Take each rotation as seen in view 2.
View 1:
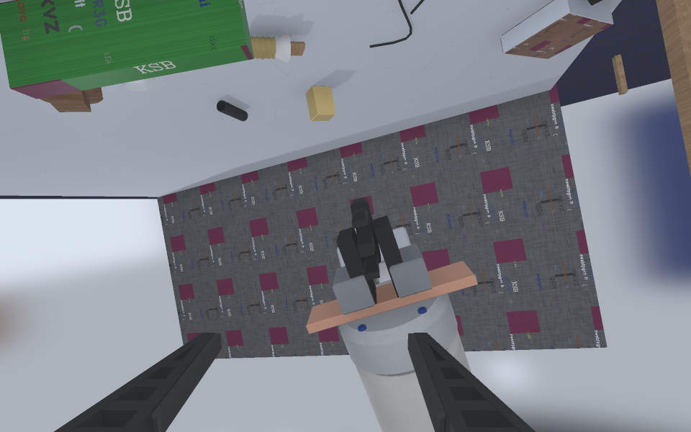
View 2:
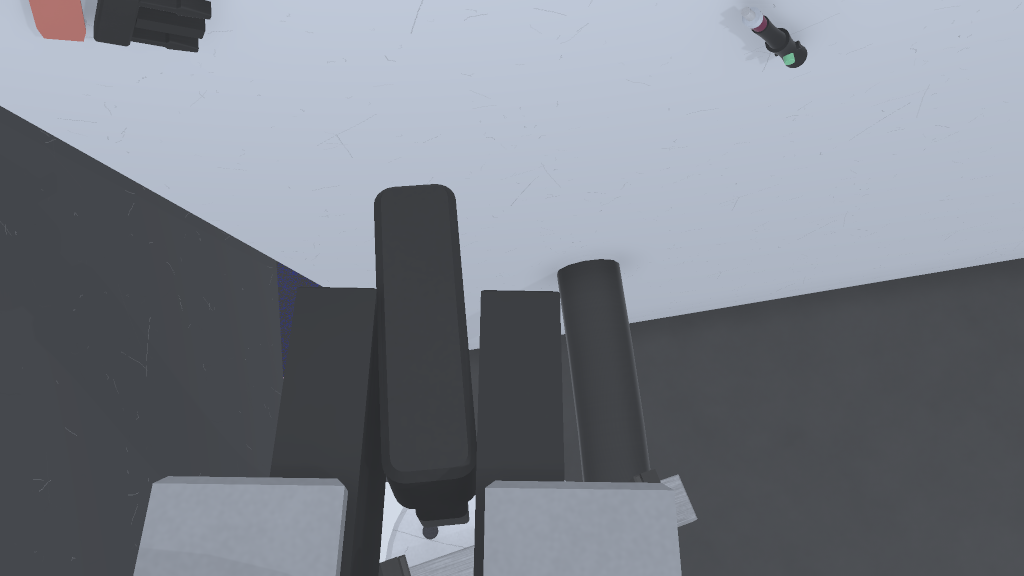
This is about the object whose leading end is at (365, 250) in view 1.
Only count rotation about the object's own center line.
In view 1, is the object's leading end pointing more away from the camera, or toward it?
toward
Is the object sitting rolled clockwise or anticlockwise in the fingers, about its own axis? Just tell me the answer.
anticlockwise
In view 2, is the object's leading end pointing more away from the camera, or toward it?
away
